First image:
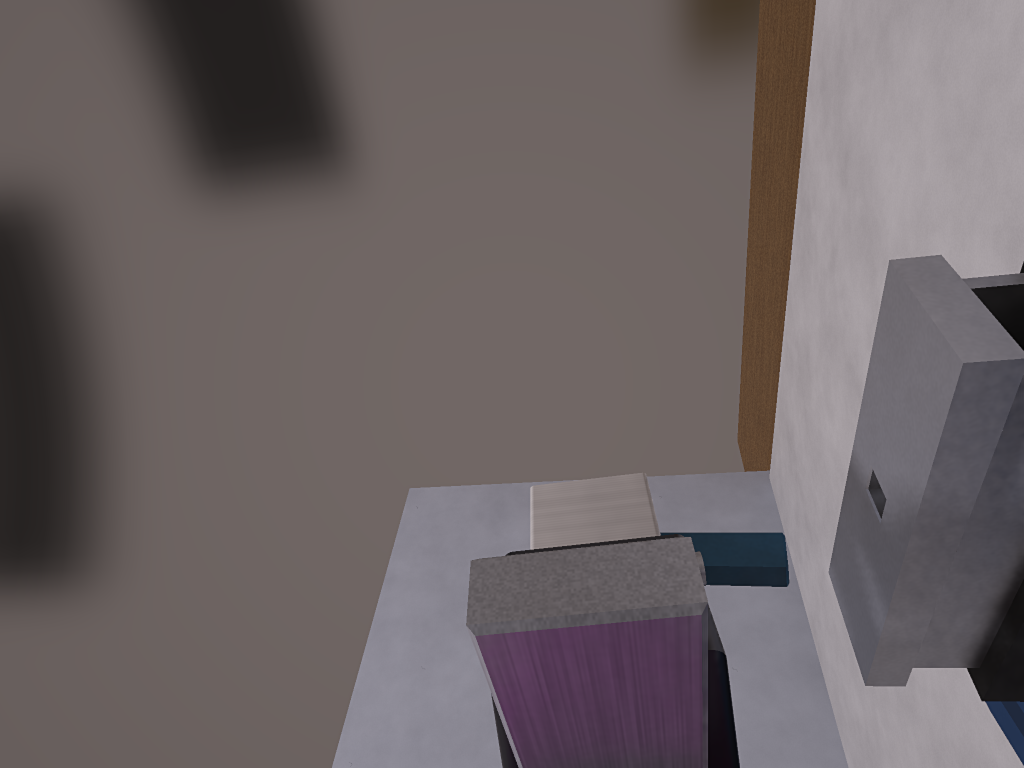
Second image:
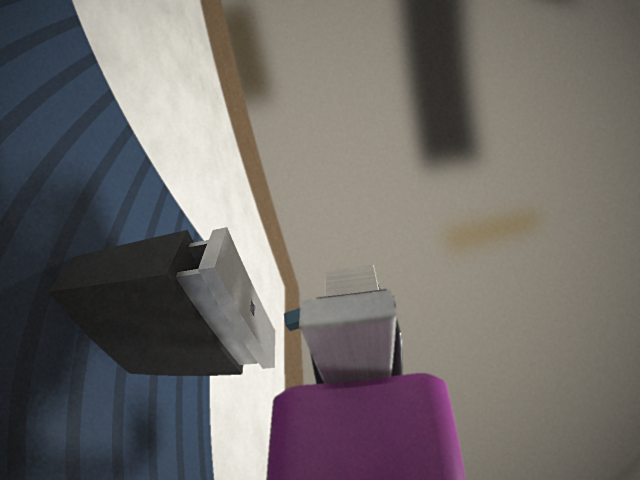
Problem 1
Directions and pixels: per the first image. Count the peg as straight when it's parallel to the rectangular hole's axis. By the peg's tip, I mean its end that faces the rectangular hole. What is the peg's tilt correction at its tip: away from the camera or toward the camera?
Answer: The tip needs 9° away from the camera.

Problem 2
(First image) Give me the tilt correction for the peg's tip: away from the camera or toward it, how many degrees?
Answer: Away from the camera, 9°

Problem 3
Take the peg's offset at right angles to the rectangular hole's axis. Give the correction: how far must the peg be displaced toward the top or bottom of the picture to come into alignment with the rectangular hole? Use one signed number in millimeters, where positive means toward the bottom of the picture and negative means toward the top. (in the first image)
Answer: -10.6 mm

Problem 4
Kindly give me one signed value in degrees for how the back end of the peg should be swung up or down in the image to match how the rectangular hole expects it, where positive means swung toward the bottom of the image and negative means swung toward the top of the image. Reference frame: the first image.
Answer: +2°

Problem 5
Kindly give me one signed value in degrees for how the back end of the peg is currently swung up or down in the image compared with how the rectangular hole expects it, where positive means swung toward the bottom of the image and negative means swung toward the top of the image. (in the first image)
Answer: -2°

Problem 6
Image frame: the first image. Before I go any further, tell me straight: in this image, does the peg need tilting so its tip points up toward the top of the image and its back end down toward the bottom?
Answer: Yes

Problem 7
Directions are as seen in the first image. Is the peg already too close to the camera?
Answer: Yes
